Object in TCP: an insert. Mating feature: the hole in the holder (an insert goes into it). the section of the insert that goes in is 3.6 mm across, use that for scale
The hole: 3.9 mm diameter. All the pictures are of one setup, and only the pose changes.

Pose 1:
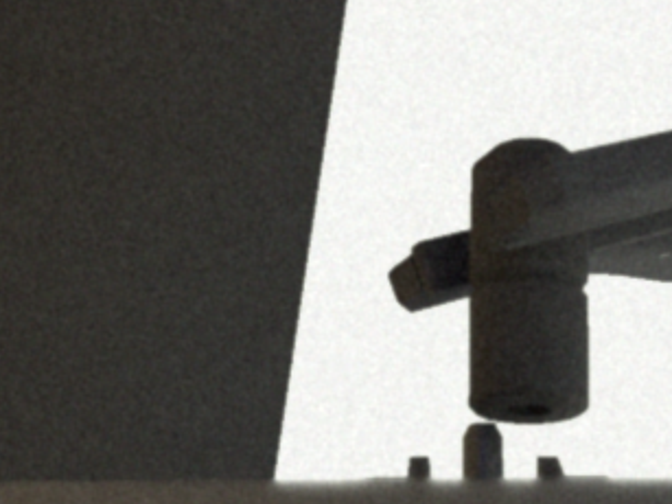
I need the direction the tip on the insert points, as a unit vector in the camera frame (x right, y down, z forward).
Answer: [-0.01, -0.97, 0.25]

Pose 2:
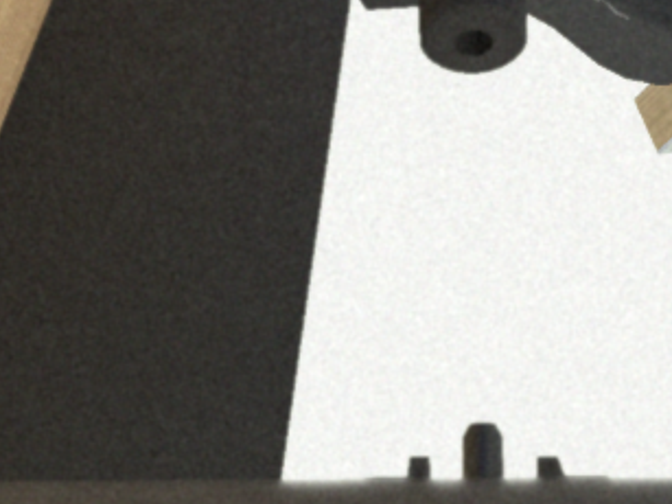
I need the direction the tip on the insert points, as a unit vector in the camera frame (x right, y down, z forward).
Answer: [-0.01, -0.97, 0.25]

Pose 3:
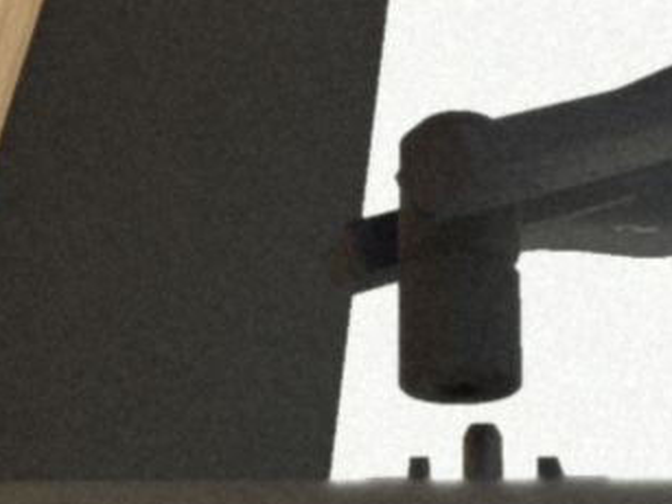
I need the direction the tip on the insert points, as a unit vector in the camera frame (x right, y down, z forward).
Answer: [-0.01, -0.97, 0.25]

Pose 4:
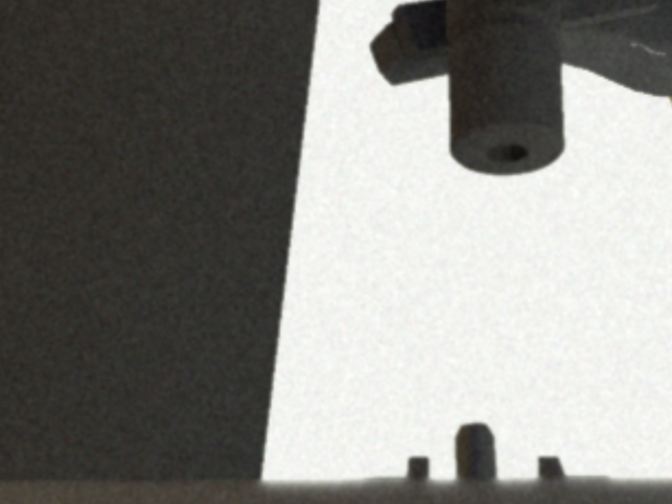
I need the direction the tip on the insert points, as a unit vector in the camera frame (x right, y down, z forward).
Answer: [-0.05, -0.97, 0.22]

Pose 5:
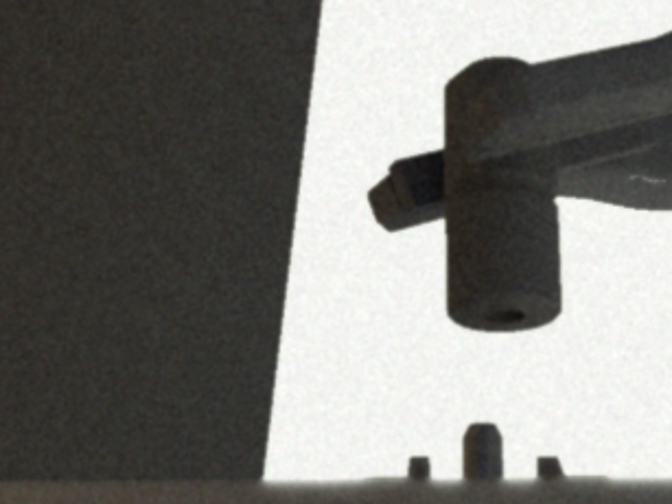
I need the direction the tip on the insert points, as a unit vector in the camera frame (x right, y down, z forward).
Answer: [-0.01, -0.97, 0.25]
